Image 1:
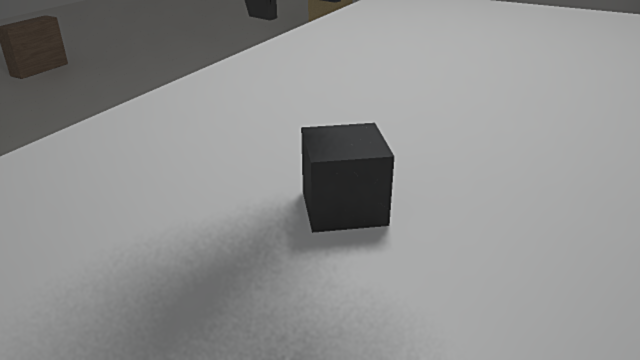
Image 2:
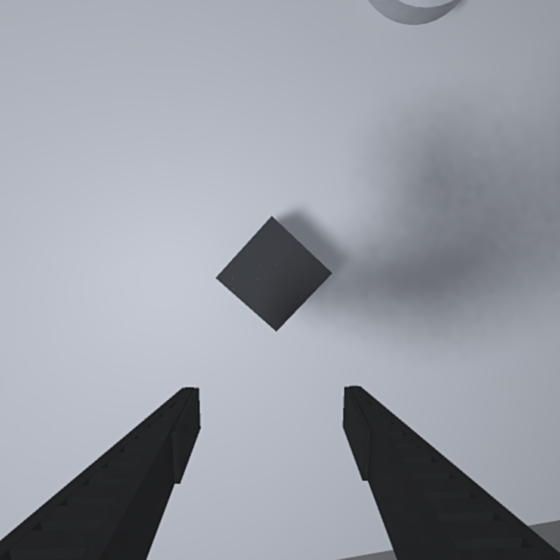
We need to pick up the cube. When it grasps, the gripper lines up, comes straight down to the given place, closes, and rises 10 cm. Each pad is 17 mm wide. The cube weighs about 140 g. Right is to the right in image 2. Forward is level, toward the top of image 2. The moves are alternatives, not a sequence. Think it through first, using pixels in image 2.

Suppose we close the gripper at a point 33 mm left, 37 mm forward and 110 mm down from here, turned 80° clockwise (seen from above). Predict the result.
Open fingertips: (220, 238) and (235, 311)
Their height above the table: 24 mm
Way in: clear.
The fingers overlap it by 29 mm from their tips.
They meet a corner or a slope.
That's too steep for friction to hold.
Answer: It slips out as the fingers close.

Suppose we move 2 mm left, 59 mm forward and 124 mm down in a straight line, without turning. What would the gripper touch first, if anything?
Path of the gripper's tip: (272, 407) to (269, 245)
Height above the table: 135 mm to 11 mm
After 91 mm, a finger hits the cube at (224, 285).
Answer: The cube

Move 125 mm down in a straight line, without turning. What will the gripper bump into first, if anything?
Path of the gripper's tip: (272, 407) to (272, 318)
Height above the table: 135 mm to 10 mm
Nothing is in the way.
Answer: Nothing
